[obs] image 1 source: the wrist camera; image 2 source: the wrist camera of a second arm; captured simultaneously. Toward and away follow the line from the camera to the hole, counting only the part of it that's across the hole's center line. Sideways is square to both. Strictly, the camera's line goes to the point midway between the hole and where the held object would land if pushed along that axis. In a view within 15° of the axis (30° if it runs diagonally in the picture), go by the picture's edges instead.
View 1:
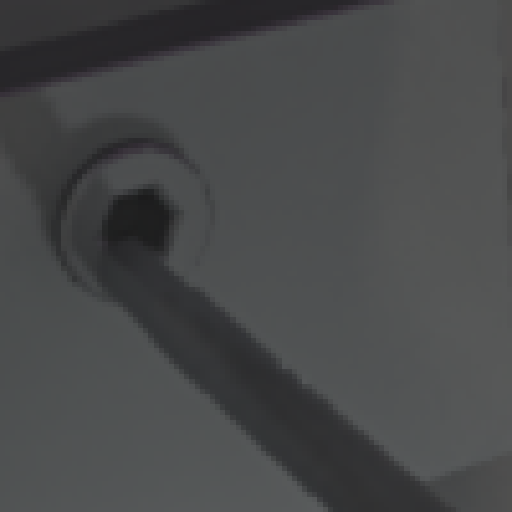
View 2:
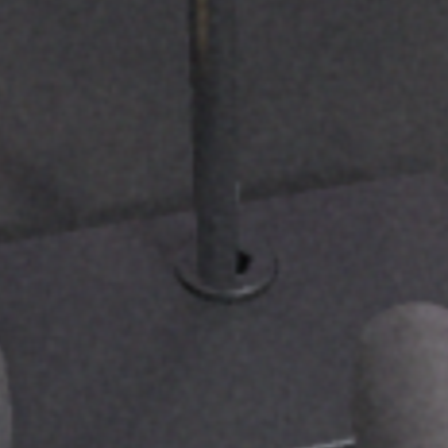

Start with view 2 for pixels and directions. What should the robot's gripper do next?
Tilt the held part's rear end 2 degrees to the right, pivoting on its tip. Roll it 6 degrees clockwise, as seen from its rear end. Shift the held part 0.9 mm to the right and 2.7 mm away from the viewer. Then slide it straight in.
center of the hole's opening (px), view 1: (140, 227)
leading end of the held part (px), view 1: (123, 267)
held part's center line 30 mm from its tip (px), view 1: (316, 445)
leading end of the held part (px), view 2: (218, 273)
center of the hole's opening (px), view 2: (226, 258)
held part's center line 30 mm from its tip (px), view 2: (212, 37)
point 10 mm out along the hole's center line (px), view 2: (229, 185)
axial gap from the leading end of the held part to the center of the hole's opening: 0.2 mm
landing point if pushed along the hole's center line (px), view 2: (218, 274)
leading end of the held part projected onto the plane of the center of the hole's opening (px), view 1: (121, 266)
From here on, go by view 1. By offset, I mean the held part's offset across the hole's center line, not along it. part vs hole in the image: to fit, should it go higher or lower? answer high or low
high
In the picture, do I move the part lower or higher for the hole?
Move it higher in the picture.
